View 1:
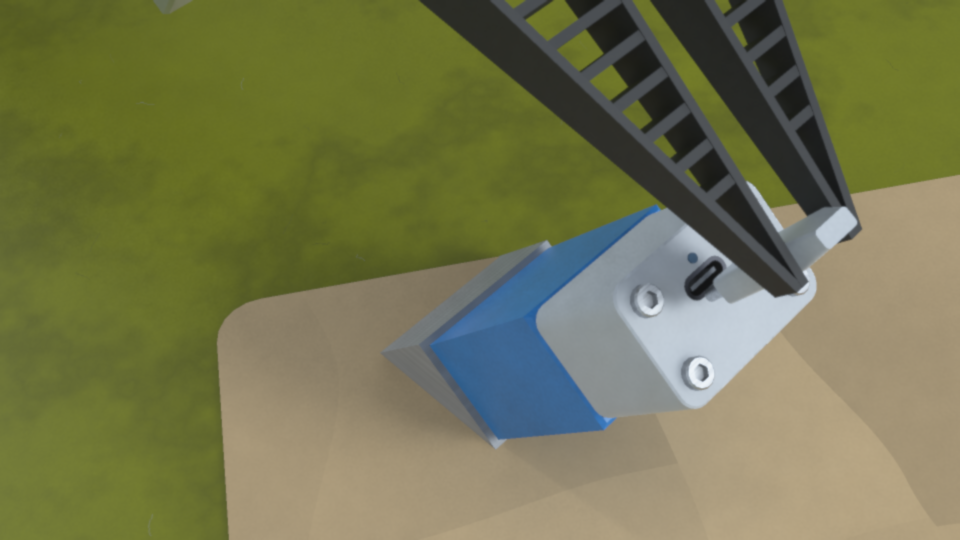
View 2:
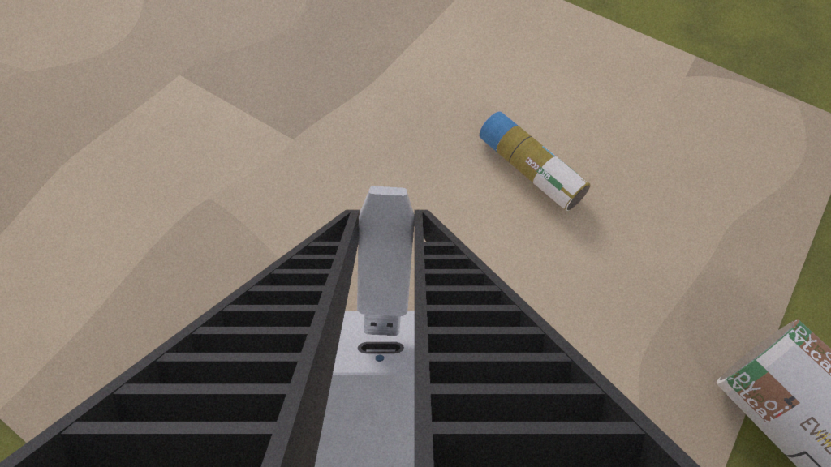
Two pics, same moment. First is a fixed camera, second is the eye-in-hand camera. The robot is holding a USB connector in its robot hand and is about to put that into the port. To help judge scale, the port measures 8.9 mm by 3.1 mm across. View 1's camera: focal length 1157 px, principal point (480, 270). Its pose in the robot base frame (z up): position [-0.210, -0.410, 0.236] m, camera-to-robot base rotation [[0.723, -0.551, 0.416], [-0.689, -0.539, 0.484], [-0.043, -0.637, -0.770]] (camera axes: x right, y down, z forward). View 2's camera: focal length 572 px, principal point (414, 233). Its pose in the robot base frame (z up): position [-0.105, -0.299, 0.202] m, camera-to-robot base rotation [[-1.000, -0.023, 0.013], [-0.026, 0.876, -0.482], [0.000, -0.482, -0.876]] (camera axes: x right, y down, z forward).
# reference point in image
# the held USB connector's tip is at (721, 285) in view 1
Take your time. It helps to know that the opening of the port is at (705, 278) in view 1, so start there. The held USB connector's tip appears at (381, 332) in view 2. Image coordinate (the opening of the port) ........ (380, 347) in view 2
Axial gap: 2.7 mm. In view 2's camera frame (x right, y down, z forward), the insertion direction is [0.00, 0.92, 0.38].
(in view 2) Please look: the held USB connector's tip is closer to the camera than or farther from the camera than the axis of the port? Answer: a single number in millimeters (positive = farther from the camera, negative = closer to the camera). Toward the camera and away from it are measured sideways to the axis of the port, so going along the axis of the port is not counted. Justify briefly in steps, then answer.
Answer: View 2: leading end at (381, 332), port at (380, 347)
View 1: leading end at (721, 285), port at (705, 278)
Let g be the gap along the axis, d the offset away from view 2's camera, and s the offset to the right in view 2
s ≈ 0.3 mm
In view 2 it looks 3.5 mm out along the axis: 0.83 g + 0.56 d = 3.5
In view 1 it looks 2.0 mm across the axis (down is positive): 0.9 d + 0.44 s = 2.0
Solving: g = 2.8 mm, d = 2.1 mm
=> 2.1

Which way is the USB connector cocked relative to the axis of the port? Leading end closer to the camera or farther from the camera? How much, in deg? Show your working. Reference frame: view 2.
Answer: If it were straight, the USB connector would be seen about 58° from end-on
It's seen about 49° from end-on
Its back end leans 58 - 49 = 9° closer to the camera, so its leading end points farther from the camera
=> 9° farther

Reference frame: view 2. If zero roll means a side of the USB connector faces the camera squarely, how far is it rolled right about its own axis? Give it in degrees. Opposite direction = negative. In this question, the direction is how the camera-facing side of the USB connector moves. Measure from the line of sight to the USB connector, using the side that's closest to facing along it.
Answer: -1

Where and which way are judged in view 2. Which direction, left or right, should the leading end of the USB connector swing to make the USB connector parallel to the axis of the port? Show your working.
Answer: Leading end at (381, 332)
30 mm back along its center line: (386, 218)
If it were straight, that would be at (378, 209)
The difference has a component of 8.0 px right
At about 4.86 px/mm, that's 8.0 / 4.86 = 1.6 mm
Its back end leans asin(1.6 / 30) = 3° that way, so its leading end points left
=> Right
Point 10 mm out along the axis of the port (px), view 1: (740, 268)
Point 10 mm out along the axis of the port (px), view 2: (379, 309)
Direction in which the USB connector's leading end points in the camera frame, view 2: [-0.06, 0.86, 0.51]
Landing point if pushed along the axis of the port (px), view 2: (381, 342)
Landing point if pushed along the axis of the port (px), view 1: (712, 288)

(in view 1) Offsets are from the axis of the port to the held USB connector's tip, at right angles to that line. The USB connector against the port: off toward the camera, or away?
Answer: away

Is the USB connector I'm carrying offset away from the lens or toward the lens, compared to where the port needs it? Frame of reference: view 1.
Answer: It's offset away from the lens.

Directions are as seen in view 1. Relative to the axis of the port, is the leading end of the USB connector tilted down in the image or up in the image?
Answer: Down

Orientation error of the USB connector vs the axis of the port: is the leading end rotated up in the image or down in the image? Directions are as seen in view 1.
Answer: Down
